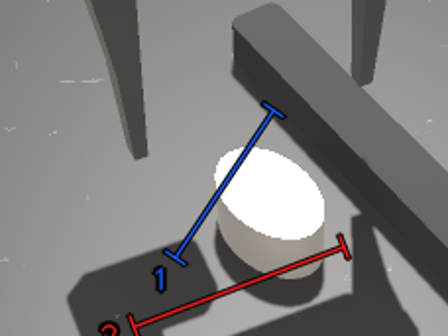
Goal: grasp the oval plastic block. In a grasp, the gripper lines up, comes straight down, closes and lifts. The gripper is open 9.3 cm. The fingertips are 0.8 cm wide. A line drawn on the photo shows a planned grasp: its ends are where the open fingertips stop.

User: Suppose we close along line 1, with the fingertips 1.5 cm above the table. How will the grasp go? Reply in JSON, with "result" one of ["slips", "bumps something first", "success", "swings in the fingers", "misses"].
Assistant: {"result": "slips"}
